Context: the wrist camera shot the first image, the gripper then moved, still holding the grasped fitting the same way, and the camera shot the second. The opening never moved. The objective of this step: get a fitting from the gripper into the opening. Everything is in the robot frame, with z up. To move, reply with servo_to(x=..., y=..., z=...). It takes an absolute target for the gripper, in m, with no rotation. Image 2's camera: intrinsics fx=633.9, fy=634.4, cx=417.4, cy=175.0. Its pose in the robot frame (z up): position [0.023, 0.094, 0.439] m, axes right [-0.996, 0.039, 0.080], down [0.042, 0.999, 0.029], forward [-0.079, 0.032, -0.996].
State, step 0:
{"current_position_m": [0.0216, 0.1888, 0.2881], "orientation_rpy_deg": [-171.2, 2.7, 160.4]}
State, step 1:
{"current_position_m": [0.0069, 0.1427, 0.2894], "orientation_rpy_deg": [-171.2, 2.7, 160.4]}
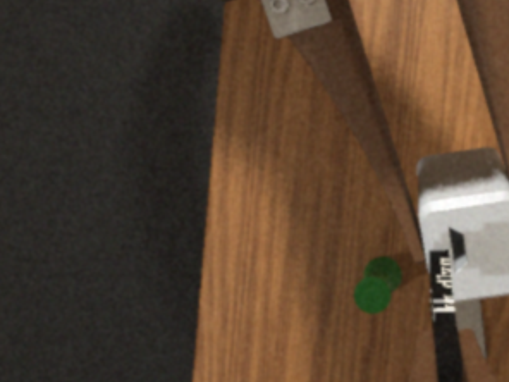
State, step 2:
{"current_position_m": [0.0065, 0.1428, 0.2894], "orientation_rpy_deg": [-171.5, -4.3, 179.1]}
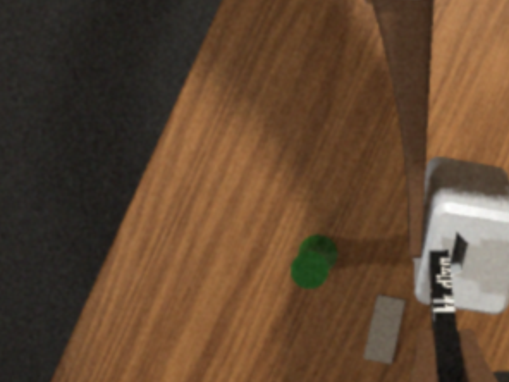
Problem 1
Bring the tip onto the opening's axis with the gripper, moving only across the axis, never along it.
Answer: servo_to(x=-0.0002, y=0.1444, z=0.2893)
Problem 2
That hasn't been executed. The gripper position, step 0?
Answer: [0.0216, 0.1888, 0.2881]
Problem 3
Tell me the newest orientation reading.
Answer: [-171.5, -4.3, 179.1]
